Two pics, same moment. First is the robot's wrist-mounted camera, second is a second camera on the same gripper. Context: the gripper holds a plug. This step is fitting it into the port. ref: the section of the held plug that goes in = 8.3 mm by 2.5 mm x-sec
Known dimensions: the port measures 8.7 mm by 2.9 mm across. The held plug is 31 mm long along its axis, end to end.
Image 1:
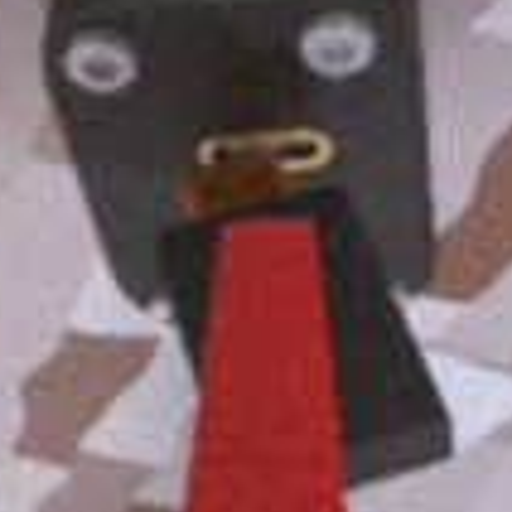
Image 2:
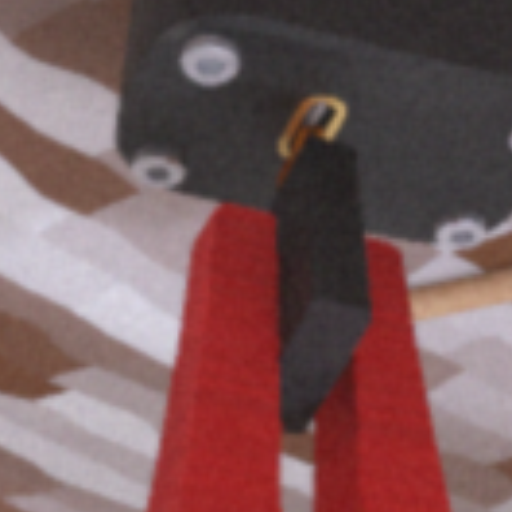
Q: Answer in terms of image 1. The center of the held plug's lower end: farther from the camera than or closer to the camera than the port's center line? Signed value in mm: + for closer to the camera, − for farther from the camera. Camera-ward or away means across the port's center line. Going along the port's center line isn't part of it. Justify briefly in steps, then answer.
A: Image 1: tip at (226, 166), port at (265, 151)
Image 2: tip at (300, 157), port at (311, 129)
Let g be the gap along the axis, d the offset away from image 1's camera, and s the offset to the right in image 1
s ≈ -3.0 mm
In image 1 it looks 1.3 mm out along the axis: 0.77 g + 0.64 d + 0.01 s = 1.3
In image 2 it looks -1.1 mm across the axis (right is positive): 0.87 d + 0.5 s = -1.1
Solving: g = 1.3 mm, d = 0.5 mm
=> -0.5
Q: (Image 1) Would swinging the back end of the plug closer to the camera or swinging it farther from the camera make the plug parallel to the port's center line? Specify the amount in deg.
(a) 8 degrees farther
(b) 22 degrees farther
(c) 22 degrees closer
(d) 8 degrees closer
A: a
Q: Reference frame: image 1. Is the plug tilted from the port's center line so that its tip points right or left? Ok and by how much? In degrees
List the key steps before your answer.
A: Tip at (226, 166)
30 mm back along its center line: (342, 460)
If it were straight, that would be at (210, 503)
The difference has a component of 130.0 px right
At about 15.19 px/mm, that's 130.0 / 15.19 = 8.6 mm
Its back end leans asin(8.6 / 30) = 17° that way, so its tip points left
=> Left, 17 degrees
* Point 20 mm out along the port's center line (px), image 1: (259, 364)
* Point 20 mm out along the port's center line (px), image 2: (312, 302)
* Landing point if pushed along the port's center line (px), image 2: (300, 146)
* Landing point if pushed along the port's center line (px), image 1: (227, 153)
